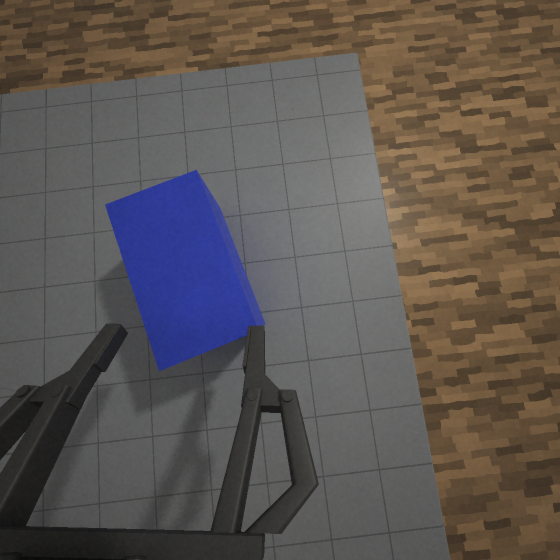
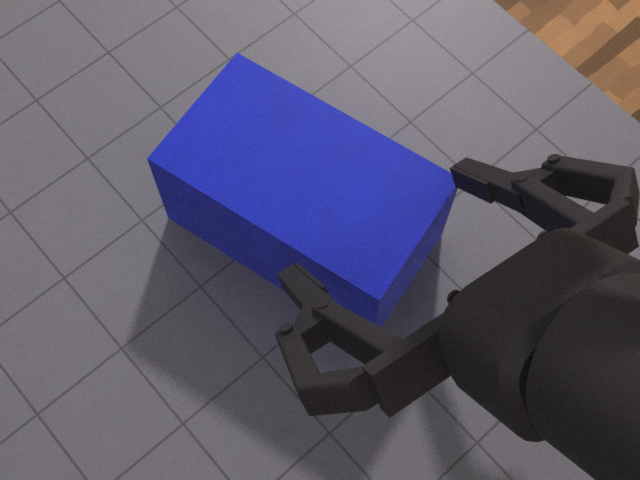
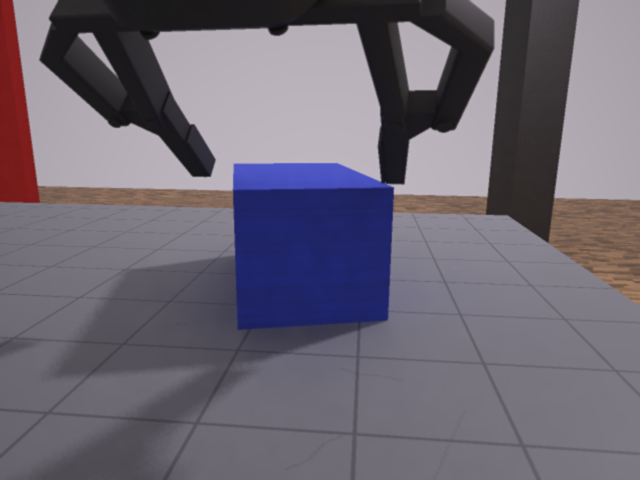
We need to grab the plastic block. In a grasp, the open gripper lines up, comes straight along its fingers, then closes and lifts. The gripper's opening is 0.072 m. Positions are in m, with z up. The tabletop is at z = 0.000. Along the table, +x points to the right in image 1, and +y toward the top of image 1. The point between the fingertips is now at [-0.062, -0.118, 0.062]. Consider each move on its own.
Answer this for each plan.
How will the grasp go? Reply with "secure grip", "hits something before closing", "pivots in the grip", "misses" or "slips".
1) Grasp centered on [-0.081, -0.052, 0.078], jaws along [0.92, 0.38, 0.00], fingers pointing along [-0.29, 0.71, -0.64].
misses
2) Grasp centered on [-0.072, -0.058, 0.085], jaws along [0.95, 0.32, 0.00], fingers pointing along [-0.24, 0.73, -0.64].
misses
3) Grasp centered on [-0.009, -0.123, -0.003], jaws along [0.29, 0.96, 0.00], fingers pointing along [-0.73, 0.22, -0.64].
hits something before closing
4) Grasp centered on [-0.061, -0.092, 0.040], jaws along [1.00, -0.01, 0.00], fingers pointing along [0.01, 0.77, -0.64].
hits something before closing
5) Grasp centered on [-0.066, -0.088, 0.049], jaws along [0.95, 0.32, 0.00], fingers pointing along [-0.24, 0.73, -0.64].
secure grip
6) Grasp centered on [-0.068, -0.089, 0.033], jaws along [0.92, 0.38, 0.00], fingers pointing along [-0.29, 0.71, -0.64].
secure grip
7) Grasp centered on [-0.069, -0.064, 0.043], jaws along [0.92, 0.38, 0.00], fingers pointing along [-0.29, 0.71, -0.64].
hits something before closing
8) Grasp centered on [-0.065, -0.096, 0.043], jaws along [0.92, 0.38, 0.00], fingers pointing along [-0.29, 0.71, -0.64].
secure grip
